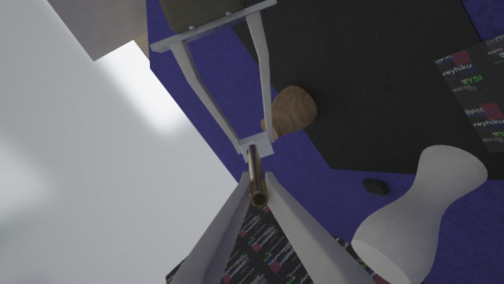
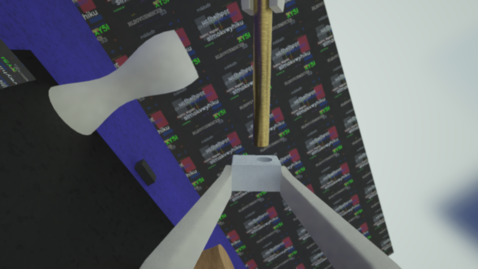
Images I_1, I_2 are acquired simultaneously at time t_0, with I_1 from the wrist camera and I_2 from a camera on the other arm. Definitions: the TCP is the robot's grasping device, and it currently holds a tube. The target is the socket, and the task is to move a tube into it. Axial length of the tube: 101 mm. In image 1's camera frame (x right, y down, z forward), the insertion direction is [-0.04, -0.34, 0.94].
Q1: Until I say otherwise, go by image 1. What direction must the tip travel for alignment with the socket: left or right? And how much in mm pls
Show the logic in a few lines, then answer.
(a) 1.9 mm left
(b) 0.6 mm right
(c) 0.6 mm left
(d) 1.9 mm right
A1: Tip at [253, 149], socket at [251, 151]
Gap along the axis ≈ 12.4 mm
Pushed straight in, it lands at [252, 144]
Its miss has a component of 1.8 px right
Scale that way ≈ 0.96 px/mm
Offset = 1.8 / 0.96 = 1.9 mm
=> a

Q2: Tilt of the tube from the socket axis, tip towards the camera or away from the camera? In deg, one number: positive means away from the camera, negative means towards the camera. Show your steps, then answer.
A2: If it were straight, the tube would be seen about 22° from end-on
It's seen about 17° from end-on
Its tail end leans 22 - 17 = 5° towards the camera, so its tip points away from the camera
=> 5

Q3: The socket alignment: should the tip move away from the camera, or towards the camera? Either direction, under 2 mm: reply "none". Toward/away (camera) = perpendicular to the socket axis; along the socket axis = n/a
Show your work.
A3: Image 1: tip at [253, 149], socket at [251, 151]
Image 2: tip at [260, 144], socket at [264, 159]
Let g be the gap along the axis, d the offset away from image 1's camera, and s the offset to the right in image 1
s ≈ 1.8 mm
In image 1 it looks -2.5 mm out along the axis: 0.38 g + 0.92 d - 0.01 s = -2.5
In image 2 it looks 9.6 mm out along the axis: 0.95 g + 0.3 d + 0.04 s = 9.6
Solving: g = 12.5 mm, d = -7.9 mm
=> Away
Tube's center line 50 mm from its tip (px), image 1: [255, 167]
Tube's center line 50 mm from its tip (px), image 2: [262, 63]
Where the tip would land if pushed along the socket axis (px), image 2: [260, 162]
